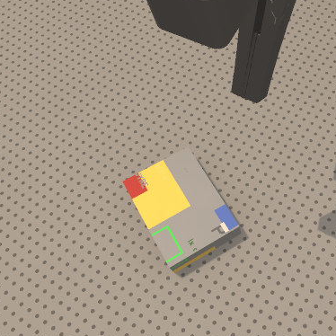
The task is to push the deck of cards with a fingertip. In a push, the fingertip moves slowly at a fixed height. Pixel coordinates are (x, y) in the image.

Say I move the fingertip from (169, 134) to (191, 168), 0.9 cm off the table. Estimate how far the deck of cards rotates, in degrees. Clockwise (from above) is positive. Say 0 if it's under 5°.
14
